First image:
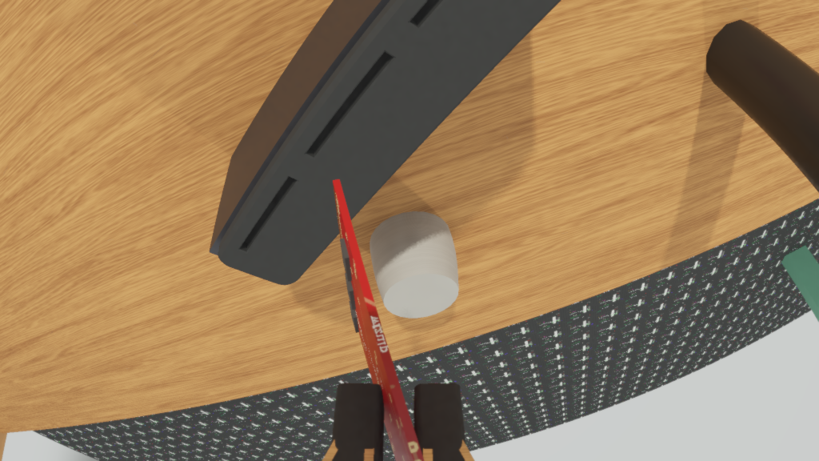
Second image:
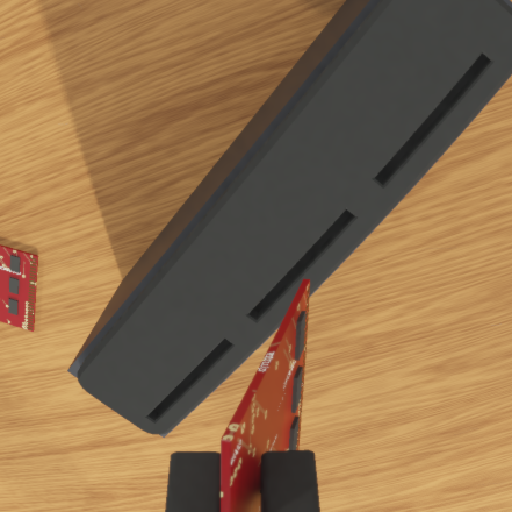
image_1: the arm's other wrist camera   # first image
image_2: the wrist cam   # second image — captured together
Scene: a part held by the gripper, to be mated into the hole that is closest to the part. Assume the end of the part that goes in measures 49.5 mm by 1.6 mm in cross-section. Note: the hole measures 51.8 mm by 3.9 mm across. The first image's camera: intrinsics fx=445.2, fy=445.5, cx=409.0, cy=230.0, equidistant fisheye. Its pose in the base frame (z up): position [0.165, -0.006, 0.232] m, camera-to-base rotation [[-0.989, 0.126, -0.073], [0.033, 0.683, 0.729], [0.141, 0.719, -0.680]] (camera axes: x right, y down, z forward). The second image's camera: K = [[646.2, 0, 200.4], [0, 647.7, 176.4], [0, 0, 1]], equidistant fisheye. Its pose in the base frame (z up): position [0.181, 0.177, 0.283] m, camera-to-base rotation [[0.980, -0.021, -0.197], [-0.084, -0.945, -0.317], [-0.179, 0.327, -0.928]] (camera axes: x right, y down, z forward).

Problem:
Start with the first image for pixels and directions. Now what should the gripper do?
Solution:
Swing the part's back end 9° left and 5° to the near side, pivoting on its leading end. Twist it 38° clockwise, as seen from its back end. Move the part 3.0 mm right and 4.3 mm to the near side. Then slide it straight in.
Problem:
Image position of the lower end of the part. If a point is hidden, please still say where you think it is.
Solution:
(344, 245)
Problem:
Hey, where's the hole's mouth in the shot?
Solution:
(346, 108)
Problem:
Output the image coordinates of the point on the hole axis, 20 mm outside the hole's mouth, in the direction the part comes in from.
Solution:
(348, 138)
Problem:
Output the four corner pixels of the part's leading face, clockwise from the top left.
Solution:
(332, 181), (339, 180), (353, 291), (348, 292)
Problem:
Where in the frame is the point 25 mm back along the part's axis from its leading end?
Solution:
(366, 327)
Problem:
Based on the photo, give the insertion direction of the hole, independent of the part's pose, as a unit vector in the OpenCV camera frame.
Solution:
[-0.14, -0.72, 0.68]
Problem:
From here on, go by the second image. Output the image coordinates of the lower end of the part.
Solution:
(301, 371)
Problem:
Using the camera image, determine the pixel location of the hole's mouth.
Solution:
(299, 268)
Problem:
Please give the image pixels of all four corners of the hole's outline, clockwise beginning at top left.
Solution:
(346, 209), (355, 217), (256, 321), (247, 315)
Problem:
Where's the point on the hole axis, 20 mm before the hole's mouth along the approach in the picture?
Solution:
(296, 298)
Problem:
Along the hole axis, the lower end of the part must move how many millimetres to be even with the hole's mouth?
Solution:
63.2 mm
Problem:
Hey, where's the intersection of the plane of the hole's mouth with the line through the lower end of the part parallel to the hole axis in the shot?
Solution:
(309, 257)
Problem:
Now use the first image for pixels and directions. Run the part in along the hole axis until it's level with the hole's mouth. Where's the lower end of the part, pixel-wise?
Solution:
(338, 118)
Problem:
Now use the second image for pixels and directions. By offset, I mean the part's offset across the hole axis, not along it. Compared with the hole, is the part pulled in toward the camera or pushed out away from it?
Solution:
Pulled in
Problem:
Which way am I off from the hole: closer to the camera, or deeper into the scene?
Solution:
Closer to the camera.
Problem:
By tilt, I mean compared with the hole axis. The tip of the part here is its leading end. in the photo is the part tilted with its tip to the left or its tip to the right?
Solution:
right
